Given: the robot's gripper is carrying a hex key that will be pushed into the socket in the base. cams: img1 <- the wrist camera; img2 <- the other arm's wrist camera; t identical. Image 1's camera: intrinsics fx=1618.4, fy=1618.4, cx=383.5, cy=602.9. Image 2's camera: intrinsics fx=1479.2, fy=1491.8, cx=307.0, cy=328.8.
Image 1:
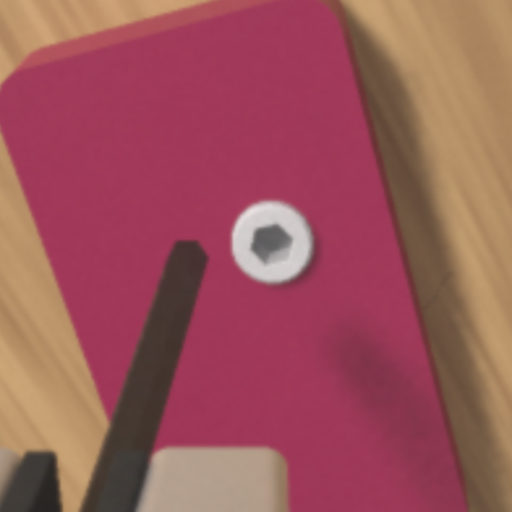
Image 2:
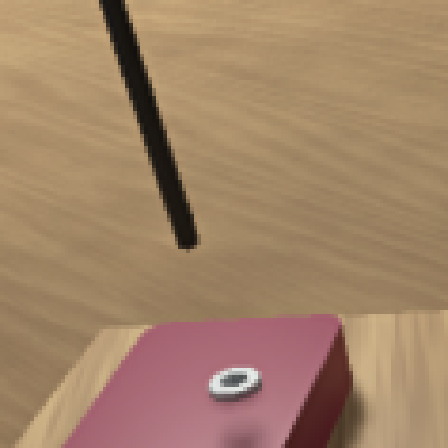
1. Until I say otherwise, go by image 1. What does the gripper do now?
Swing the hex key's rear end 4° towards the camera, pivoting on its leading end. Twist it 14° counterclockwise, as seen from its rear end. Move the hex key 8.2 mm right and 3.5 mm away from the camera. Then guide it straight in.
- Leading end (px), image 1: [188, 256]
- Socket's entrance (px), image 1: [272, 245]
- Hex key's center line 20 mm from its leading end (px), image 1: [161, 341]
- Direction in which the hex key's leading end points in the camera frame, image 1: [0.02, -0.55, 0.83]
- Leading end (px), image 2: [189, 245]
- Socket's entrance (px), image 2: [233, 379]
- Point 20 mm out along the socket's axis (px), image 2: [207, 273]
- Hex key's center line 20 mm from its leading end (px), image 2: [154, 136]
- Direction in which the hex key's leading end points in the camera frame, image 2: [0.24, 0.84, 0.49]
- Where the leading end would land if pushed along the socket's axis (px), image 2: [218, 359]
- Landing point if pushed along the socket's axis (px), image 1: [209, 194]
